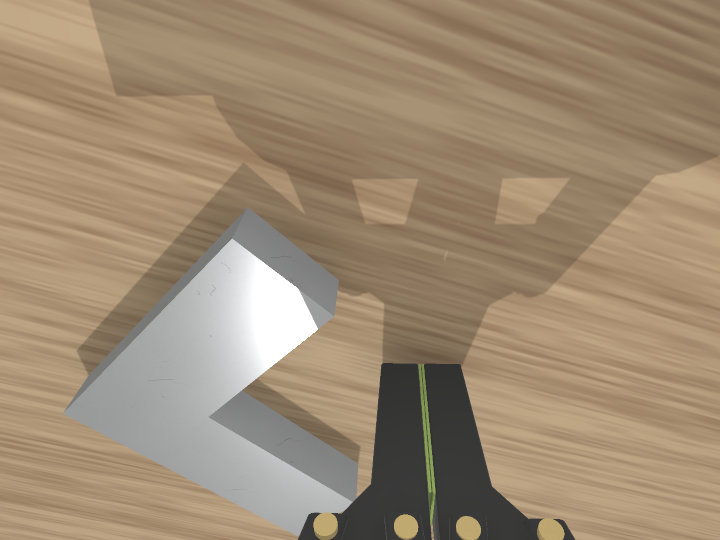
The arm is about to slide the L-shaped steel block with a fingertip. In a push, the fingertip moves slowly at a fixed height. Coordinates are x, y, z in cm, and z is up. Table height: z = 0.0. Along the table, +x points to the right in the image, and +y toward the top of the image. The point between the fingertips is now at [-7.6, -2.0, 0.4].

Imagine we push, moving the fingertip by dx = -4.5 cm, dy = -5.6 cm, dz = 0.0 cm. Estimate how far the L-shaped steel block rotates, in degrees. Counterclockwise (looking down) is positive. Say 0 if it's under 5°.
-35

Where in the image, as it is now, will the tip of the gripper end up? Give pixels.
[274, 491]

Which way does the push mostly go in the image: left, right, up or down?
left

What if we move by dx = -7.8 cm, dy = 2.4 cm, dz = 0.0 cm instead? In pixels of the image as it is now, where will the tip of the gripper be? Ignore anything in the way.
[114, 301]

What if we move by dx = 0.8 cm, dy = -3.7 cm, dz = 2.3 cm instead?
[444, 536]
